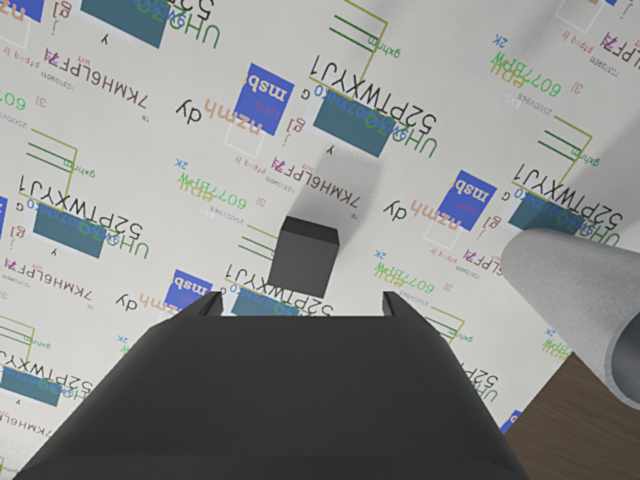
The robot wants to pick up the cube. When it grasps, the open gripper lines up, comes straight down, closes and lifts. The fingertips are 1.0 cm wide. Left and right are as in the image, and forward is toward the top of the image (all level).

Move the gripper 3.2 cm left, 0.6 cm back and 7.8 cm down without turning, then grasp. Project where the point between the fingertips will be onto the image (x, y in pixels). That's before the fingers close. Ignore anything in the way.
[265, 255]

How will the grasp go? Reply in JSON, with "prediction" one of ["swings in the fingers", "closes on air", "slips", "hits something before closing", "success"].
{"prediction": "hits something before closing"}

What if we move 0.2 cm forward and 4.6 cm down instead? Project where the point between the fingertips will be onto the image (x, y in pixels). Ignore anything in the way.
[306, 262]

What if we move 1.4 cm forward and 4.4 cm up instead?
[294, 323]

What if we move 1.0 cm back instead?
[302, 318]

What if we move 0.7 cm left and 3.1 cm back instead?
[290, 352]
